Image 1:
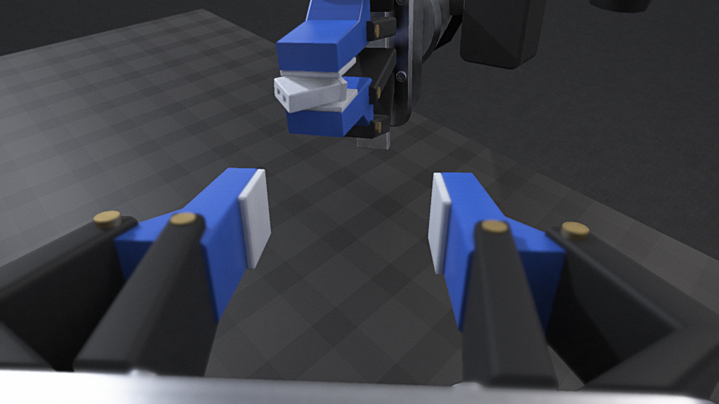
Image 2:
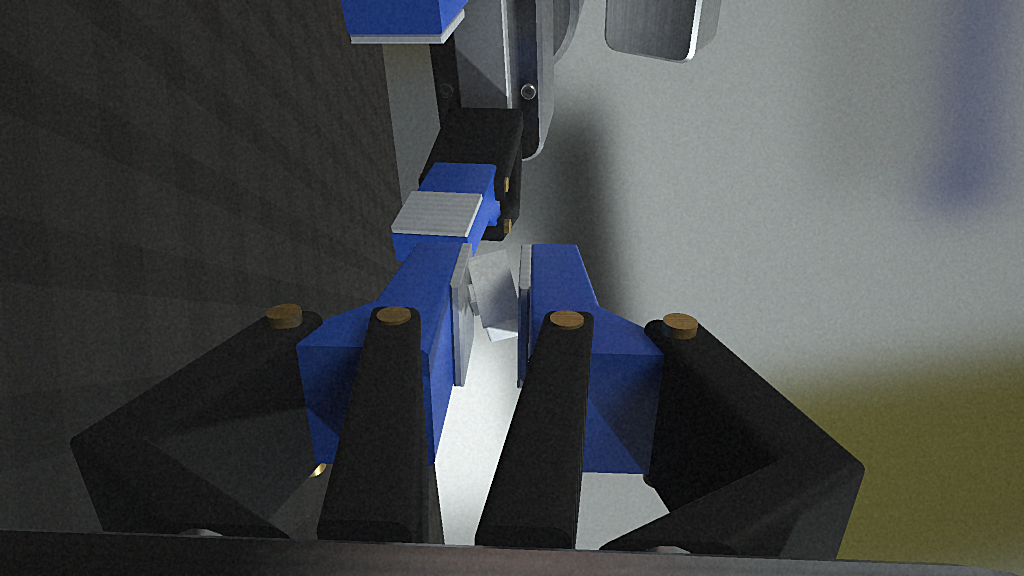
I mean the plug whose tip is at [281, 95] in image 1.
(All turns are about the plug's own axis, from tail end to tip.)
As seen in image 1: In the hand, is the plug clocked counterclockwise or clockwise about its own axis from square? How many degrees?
16° clockwise
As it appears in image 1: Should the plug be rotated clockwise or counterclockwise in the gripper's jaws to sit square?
counterclockwise
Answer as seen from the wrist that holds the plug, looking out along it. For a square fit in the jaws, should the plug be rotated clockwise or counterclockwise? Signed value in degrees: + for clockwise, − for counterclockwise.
16
